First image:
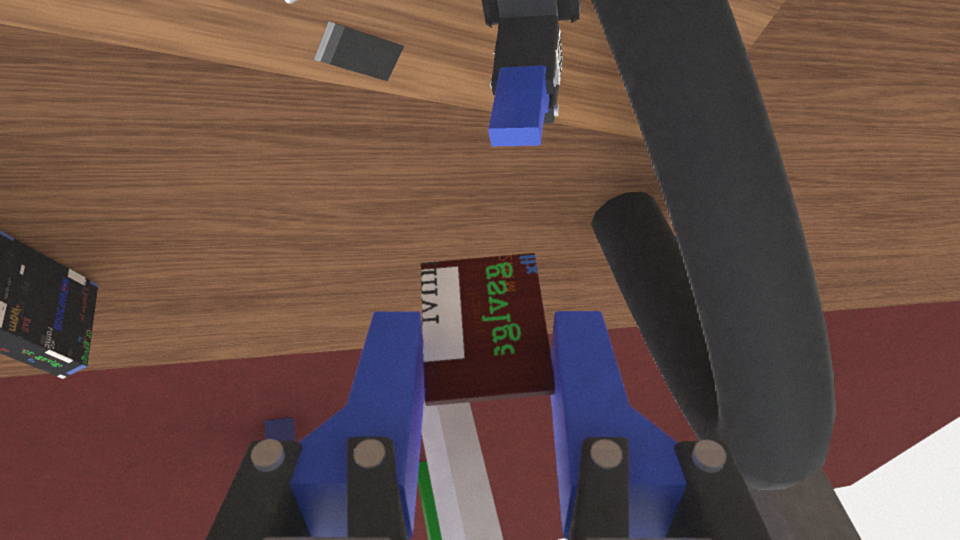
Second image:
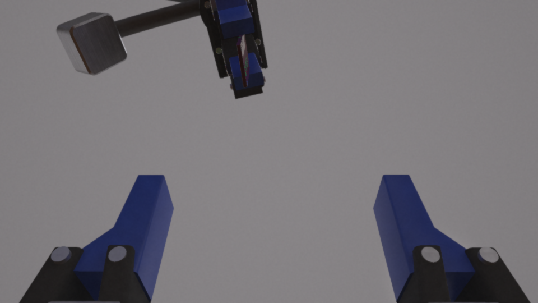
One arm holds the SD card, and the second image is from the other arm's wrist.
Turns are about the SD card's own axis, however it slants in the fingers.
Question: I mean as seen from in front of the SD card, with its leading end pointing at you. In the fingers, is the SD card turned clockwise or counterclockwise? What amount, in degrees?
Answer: Clockwise, 2 deg
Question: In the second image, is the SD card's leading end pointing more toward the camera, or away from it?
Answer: Toward
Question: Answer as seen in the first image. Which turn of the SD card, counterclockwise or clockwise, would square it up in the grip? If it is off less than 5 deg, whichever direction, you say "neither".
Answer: neither
